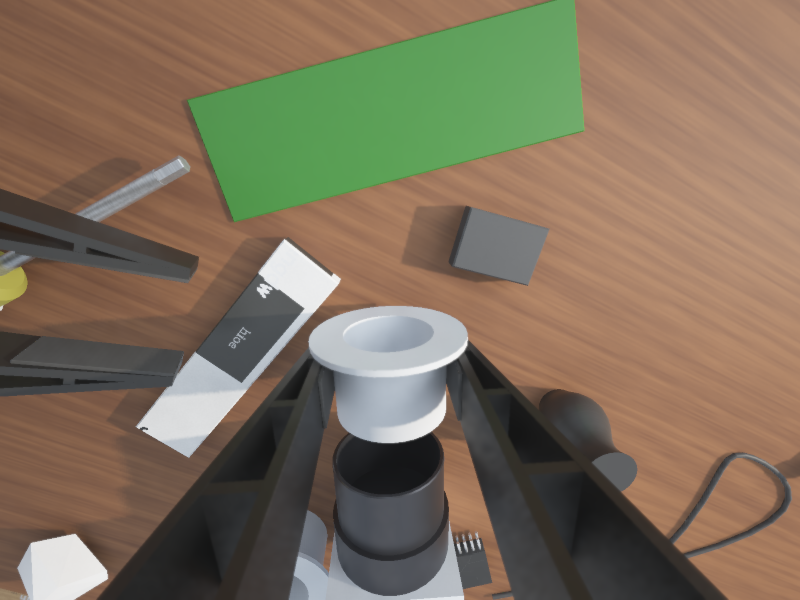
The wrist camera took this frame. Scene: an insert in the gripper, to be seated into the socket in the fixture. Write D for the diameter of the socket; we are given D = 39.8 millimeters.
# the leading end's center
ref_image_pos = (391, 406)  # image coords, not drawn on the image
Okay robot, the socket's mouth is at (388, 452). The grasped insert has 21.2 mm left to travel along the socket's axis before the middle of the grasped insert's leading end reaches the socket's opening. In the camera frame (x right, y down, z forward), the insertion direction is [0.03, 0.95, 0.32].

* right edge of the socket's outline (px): (439, 449)
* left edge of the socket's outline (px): (336, 456)
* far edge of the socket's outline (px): (387, 420)
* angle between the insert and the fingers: 90°
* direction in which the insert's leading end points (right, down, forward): [0.03, 0.95, 0.32]
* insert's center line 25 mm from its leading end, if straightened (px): (388, 343)
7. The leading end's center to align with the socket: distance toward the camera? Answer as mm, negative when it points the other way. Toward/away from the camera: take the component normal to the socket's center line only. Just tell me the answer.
-0.9
